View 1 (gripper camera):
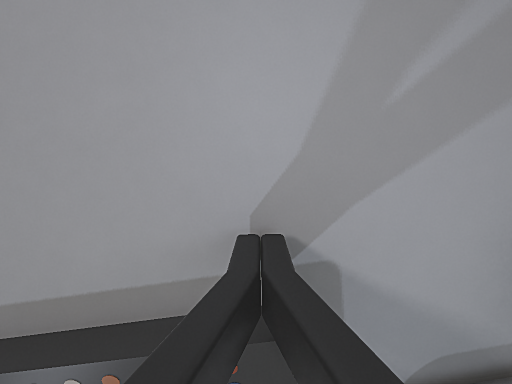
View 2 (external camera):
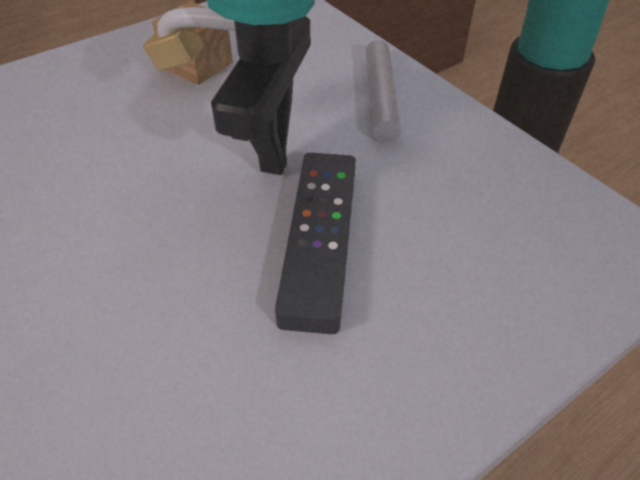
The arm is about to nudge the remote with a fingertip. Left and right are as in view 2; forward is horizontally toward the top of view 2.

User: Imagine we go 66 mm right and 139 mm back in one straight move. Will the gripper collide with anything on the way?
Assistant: Yes.
